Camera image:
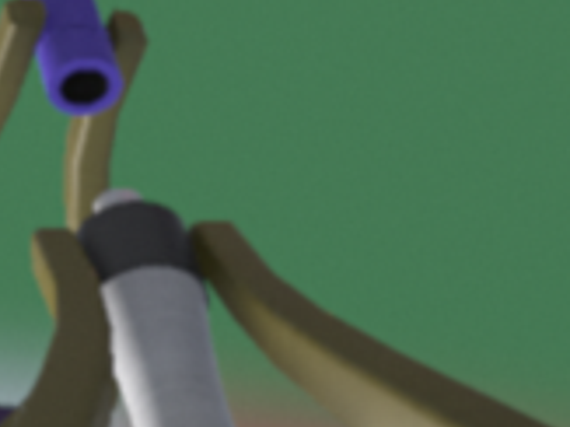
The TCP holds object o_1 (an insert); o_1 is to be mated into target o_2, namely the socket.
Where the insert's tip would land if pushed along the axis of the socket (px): (84, 87)
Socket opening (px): (84, 87)
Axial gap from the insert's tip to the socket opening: 23.7 mm
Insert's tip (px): (118, 205)
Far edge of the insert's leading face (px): (124, 222)
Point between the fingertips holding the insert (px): (130, 242)
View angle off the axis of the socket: 45°
